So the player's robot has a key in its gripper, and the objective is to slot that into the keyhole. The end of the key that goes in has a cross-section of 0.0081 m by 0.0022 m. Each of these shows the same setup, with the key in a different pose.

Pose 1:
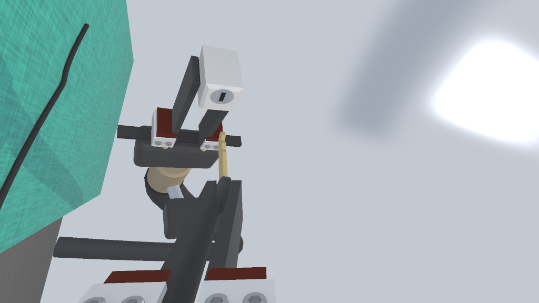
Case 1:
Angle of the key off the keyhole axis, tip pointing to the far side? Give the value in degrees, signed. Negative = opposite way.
1
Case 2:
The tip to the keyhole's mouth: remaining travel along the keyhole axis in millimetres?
22.2 mm

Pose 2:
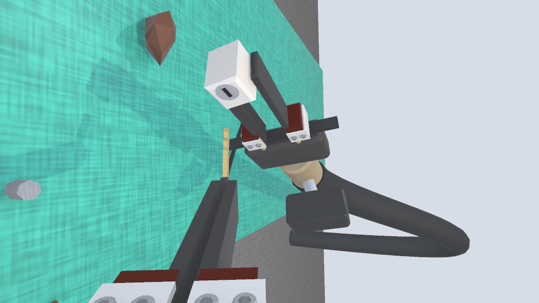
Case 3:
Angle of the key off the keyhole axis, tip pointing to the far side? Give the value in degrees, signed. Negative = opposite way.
-9
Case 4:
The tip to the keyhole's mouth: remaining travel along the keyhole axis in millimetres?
24.4 mm

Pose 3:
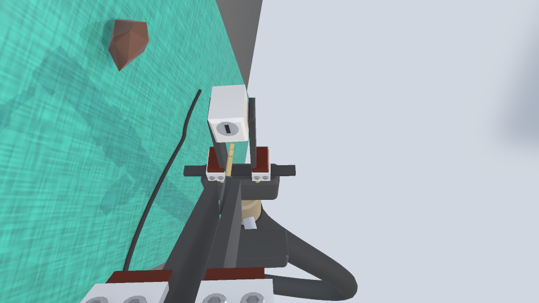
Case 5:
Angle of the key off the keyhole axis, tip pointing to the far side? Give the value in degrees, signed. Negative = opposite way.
8
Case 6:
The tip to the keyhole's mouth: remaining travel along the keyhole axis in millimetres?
11.8 mm

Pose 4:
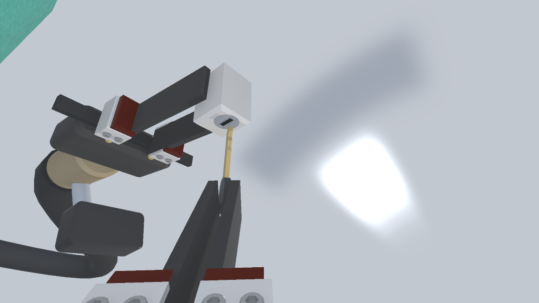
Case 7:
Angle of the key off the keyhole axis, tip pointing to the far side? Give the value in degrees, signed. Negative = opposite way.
-13
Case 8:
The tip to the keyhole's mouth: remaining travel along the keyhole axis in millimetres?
3.1 mm

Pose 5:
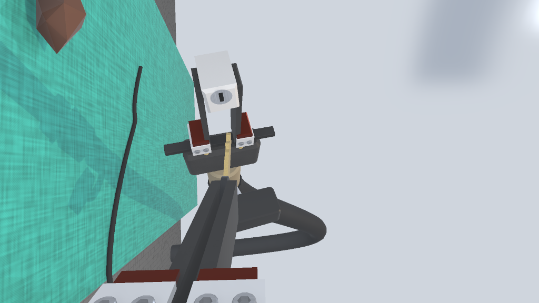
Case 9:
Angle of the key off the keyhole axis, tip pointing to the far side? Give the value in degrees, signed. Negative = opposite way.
1
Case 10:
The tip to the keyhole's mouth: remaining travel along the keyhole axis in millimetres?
30.2 mm

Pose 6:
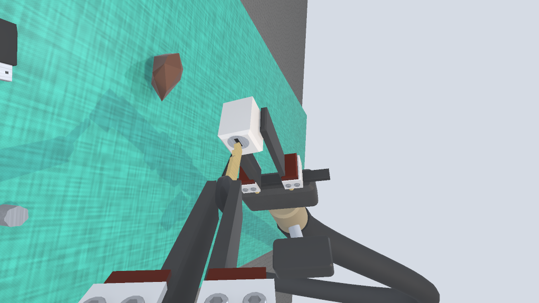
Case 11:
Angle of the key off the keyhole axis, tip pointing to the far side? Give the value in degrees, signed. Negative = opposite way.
7
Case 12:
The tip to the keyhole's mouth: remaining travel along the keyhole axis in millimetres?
6.9 mm

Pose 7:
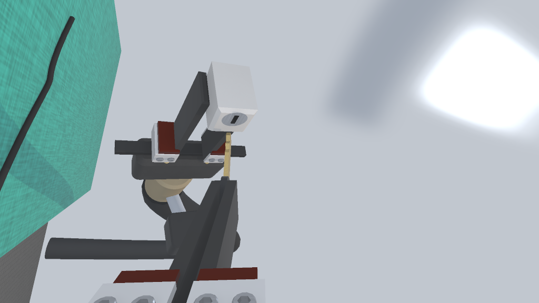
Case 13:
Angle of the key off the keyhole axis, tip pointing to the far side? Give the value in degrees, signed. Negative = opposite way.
6
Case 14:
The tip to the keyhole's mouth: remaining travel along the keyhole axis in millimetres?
2.2 mm

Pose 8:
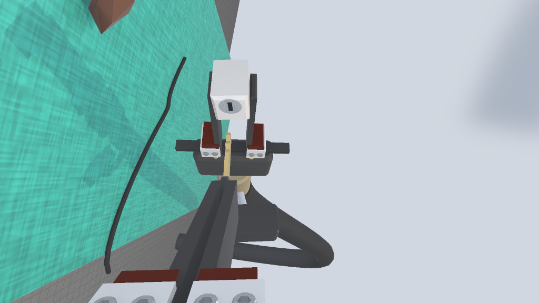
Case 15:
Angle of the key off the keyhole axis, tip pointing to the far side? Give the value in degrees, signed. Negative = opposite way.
0
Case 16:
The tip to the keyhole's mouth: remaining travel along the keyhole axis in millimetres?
19.5 mm
